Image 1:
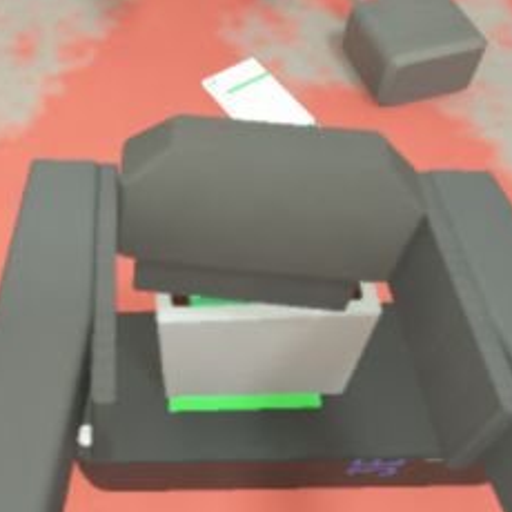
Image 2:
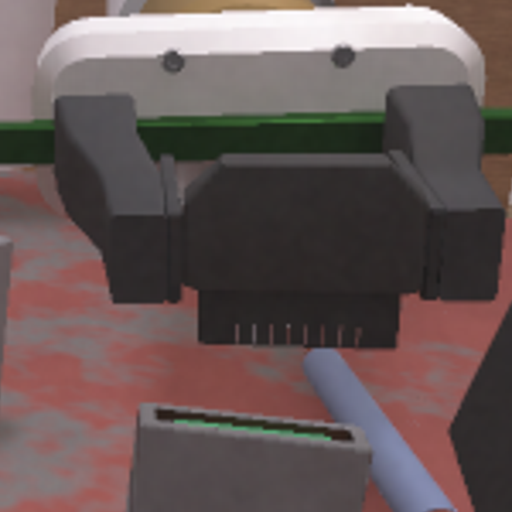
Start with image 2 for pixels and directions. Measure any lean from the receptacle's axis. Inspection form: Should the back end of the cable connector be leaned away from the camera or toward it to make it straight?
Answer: The back end should be leaned 8° away from the camera.
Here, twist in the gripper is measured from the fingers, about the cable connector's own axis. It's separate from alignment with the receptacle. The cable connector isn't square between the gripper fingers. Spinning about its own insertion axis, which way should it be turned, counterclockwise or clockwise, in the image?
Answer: counterclockwise
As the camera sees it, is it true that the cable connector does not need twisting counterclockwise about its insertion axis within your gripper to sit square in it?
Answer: No
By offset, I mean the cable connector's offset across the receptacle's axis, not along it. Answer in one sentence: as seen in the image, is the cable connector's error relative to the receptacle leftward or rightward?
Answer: Its error is rightward.
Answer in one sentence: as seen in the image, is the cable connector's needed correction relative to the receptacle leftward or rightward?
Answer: Its needed correction is leftward.
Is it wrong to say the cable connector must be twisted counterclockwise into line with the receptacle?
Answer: No
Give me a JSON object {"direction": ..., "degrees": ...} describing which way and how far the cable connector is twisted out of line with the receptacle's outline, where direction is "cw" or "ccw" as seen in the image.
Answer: {"direction": "cw", "degrees": 5}
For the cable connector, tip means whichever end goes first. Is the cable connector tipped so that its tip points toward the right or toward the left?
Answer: Its tip points toward the right.
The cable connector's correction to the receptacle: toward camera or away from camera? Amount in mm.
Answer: Toward camera, 7.2 mm.
